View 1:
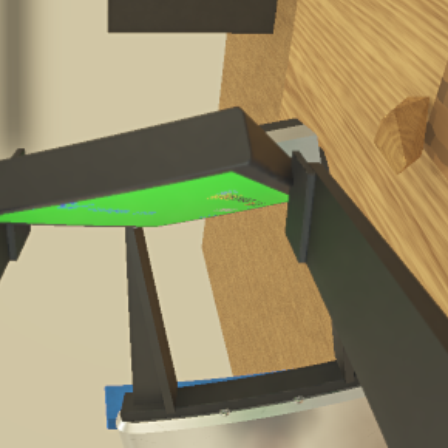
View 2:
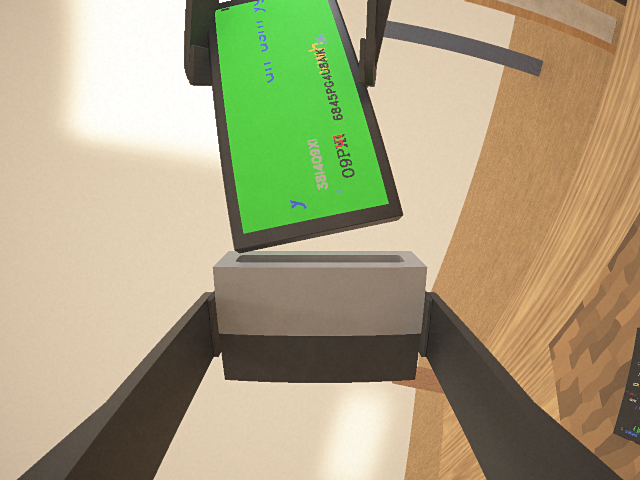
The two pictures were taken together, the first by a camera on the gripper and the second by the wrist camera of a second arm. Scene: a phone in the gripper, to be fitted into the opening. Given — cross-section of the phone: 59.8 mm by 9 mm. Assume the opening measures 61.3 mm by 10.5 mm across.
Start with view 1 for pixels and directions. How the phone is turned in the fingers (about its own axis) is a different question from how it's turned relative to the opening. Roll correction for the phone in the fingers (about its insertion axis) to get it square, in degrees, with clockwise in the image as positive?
9.7°
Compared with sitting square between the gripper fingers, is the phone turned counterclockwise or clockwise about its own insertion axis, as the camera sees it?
Counterclockwise
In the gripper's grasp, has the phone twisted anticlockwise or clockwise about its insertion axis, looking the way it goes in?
Anticlockwise
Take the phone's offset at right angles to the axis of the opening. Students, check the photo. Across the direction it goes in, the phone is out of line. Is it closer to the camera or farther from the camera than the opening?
Farther
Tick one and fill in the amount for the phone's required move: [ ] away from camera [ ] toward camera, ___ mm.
Toward camera, 4 mm
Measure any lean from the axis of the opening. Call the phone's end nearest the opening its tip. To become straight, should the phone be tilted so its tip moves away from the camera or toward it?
It should be tilted so its tip moves toward the camera.
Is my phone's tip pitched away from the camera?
Yes.
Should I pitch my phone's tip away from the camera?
No.
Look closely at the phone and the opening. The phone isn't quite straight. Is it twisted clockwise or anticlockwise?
anticlockwise
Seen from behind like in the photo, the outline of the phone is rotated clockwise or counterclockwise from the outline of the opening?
counterclockwise
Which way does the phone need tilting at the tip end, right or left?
Left
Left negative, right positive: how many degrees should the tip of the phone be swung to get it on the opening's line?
-12.2°
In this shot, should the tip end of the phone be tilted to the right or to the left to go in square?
It should be tilted to the left.
